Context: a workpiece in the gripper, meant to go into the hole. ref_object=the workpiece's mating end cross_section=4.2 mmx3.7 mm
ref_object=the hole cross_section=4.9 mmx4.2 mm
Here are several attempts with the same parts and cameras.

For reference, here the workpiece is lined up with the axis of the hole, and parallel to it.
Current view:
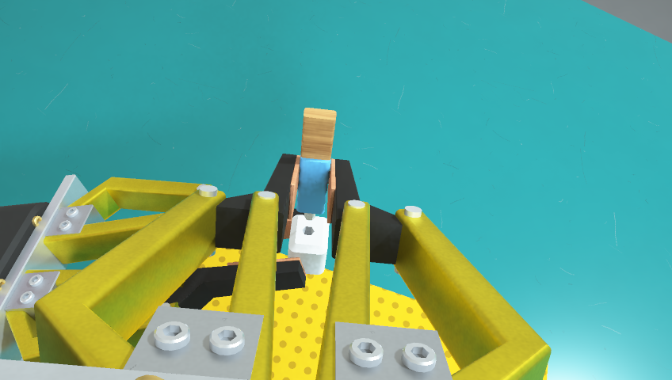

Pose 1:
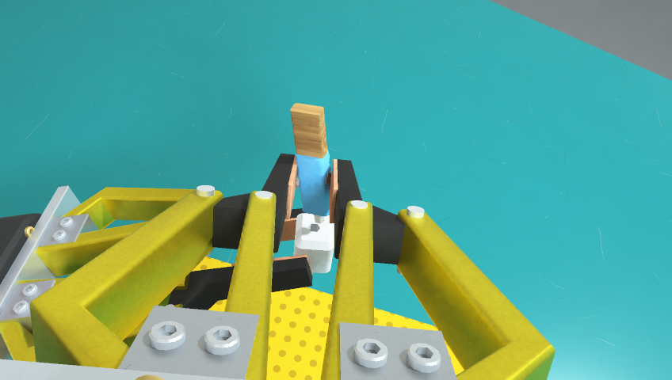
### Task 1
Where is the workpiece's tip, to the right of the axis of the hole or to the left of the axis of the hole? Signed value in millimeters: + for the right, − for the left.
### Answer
1.7
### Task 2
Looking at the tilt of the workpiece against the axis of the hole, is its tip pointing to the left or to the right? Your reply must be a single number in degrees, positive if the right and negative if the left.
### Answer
10
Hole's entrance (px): (314, 227)
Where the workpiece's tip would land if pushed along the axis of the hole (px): (318, 230)
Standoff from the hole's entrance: 5.8 mm

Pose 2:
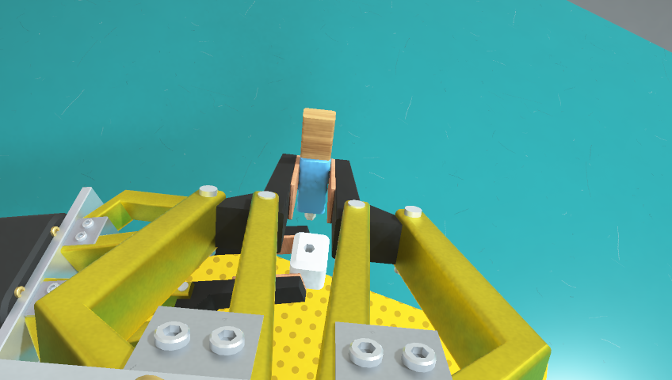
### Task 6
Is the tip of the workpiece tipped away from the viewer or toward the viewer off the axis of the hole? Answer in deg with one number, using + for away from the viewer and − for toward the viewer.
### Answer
0
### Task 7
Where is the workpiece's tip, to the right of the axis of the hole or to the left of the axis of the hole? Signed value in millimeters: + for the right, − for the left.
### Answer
-1.0
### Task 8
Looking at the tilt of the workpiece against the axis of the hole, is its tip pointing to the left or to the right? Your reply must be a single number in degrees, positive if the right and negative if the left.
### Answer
0
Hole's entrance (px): (309, 248)
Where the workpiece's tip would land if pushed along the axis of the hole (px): (306, 251)
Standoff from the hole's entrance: 22.4 mm

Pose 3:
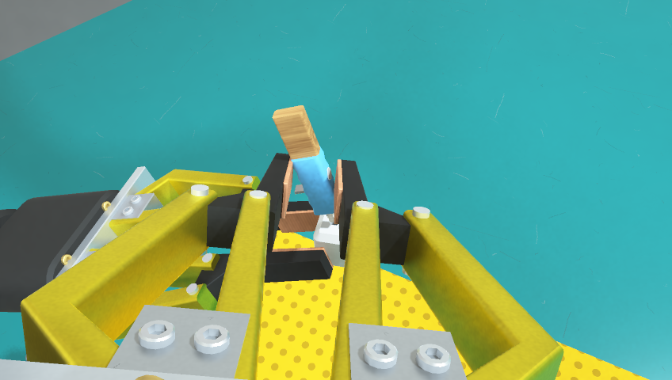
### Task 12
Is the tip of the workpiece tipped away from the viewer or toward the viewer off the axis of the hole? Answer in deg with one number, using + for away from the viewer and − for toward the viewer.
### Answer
-4
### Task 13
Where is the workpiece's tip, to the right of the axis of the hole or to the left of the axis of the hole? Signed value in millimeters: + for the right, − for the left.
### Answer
-0.5
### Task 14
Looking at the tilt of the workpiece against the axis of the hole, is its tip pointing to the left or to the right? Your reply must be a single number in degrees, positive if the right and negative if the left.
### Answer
14
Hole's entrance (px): (334, 220)
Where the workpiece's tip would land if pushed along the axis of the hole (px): (333, 224)
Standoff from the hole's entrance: 3.4 mm

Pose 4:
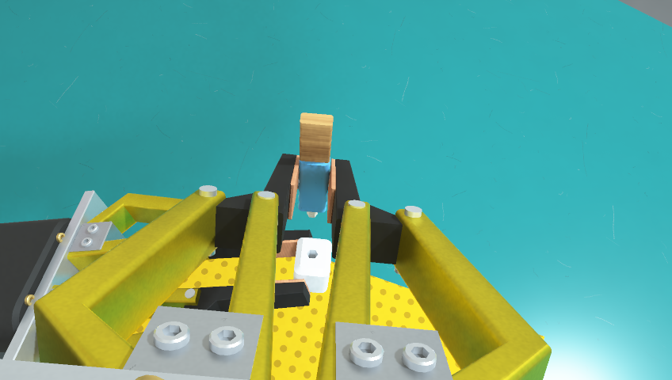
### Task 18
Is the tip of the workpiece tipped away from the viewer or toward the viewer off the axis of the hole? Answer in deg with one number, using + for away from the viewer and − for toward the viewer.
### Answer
2
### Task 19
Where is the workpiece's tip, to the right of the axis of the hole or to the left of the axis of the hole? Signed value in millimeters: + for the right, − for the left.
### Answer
-1.8
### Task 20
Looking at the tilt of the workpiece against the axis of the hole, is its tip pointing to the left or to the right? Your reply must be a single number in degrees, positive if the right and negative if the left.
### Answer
2
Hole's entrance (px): (312, 254)
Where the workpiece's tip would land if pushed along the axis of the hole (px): (308, 253)
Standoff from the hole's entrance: 27.5 mm

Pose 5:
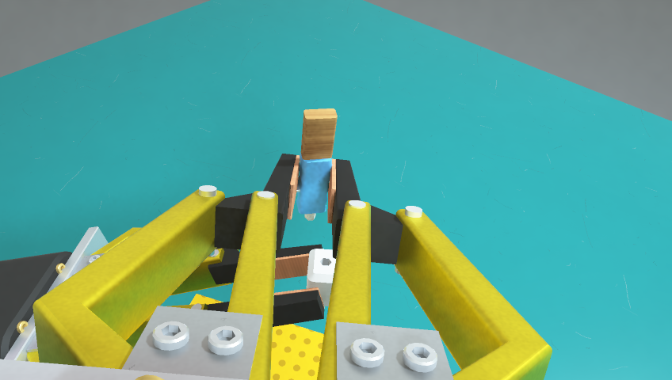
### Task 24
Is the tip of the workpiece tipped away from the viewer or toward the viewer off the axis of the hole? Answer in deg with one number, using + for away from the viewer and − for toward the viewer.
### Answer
10
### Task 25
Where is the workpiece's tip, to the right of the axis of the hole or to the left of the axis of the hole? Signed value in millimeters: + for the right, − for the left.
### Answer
-7.5
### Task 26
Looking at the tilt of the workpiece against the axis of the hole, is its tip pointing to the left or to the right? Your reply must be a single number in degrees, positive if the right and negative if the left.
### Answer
-2
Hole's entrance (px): (325, 261)
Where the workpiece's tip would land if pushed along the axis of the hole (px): (307, 259)
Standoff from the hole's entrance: 22.3 mm

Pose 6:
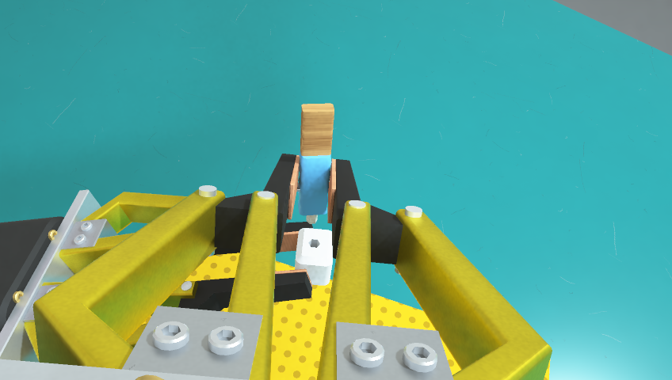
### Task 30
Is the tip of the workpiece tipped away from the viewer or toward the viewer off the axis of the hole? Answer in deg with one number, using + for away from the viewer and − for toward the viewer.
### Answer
-5
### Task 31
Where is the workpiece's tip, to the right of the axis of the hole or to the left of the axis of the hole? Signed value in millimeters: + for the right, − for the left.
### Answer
-1.9
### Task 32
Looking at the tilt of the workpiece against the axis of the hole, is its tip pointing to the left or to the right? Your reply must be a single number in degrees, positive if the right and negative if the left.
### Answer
2
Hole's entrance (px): (314, 243)
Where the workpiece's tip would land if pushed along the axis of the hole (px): (308, 251)
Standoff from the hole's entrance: 18.8 mm

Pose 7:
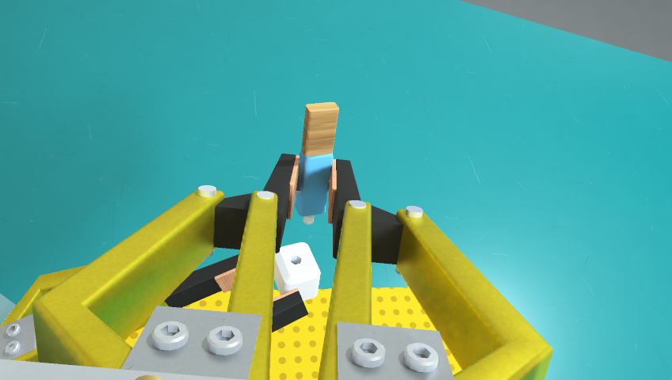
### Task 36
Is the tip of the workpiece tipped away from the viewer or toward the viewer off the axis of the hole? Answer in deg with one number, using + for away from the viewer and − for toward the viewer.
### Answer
-5
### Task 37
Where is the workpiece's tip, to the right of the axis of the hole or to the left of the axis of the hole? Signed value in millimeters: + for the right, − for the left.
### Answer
3.3
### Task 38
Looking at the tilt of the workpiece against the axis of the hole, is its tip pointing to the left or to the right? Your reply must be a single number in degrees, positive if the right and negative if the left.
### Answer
-1
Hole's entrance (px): (295, 260)
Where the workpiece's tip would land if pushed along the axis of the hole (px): (304, 253)
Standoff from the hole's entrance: 19.2 mm
